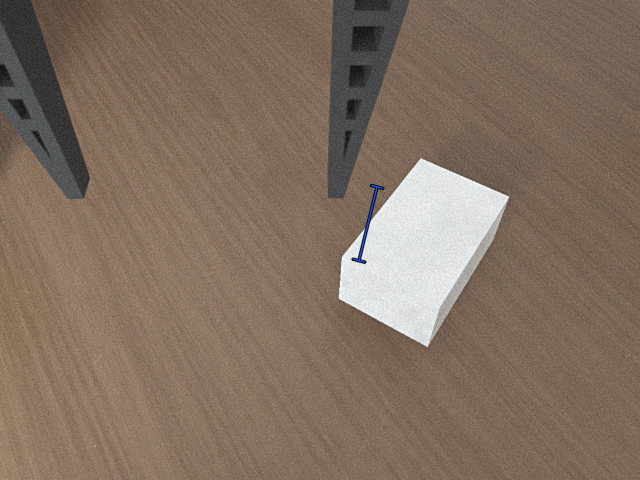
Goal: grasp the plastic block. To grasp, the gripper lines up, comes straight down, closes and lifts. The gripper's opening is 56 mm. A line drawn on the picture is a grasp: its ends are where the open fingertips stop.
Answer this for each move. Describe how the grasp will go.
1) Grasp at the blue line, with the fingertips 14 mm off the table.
A finger hits the plastic block on the way in.
